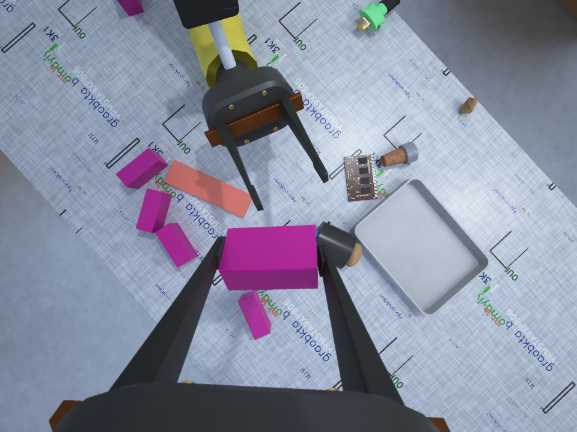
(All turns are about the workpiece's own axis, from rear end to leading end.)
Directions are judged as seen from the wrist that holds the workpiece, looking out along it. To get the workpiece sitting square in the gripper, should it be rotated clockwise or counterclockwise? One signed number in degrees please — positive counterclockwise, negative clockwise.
-10

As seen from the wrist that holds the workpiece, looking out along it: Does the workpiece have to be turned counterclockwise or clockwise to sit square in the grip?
clockwise
